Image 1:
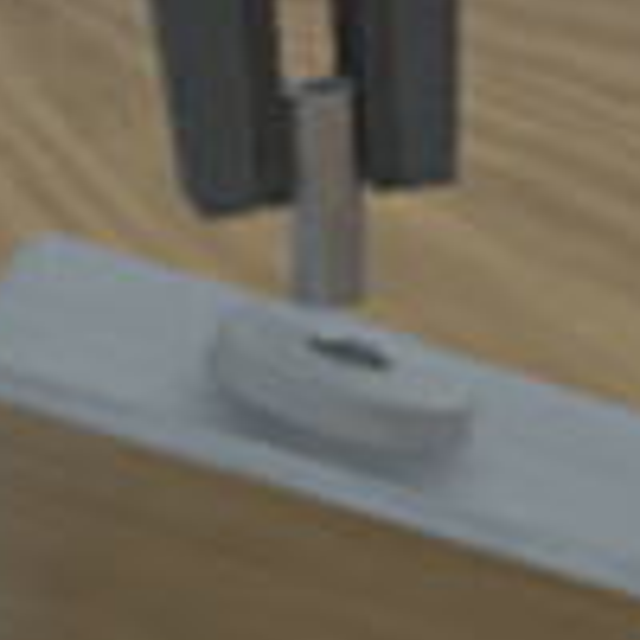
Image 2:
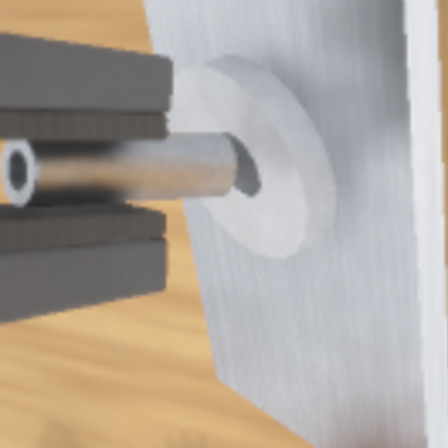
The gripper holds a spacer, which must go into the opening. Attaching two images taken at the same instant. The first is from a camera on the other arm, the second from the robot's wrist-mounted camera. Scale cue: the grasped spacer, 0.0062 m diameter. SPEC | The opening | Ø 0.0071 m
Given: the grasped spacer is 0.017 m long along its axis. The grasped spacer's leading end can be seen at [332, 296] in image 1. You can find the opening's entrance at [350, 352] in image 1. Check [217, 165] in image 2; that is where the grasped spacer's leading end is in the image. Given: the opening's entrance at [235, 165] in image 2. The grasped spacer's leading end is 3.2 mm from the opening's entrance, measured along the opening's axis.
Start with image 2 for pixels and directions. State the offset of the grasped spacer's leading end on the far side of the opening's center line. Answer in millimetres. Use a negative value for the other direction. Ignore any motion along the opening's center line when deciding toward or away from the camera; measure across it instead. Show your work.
Image 2: leading end at [217, 165], opening at [235, 165]
Image 1: leading end at [332, 296], opening at [350, 352]
Let g be the gap along the axis, d the offset away from image 2's camera, and s the offset downward in image 2
s ≈ -0.7 mm
In image 2 it looks 1.4 mm out along the axis: 0.9 g + 0.44 d = 1.4
In image 1 it looks 3.6 mm out along the axis: 0.97 g - 0.2 d + 0.16 s = 3.6
Solving: g = 3.2 mm, d = -3.3 mm
So: -3.3
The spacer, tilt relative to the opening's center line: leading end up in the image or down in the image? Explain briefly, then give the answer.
Leading end at [217, 165]
10 mm back along its center line: [105, 168]
If it were straight, that would be at [112, 208]
The difference has a component of 40.4 px up in the image
At about 11.77 px/mm, that's 40.4 / 11.77 = 3.4 mm
Its back end leans asin(3.4 / 10) = 20° that way, so its leading end points down in the image
So: down
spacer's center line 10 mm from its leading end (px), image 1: [323, 171]
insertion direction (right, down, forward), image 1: [-0.29, 0.96, 0.07]
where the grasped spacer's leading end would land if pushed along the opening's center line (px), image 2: [247, 152]
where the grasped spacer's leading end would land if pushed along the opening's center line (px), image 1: [320, 334]
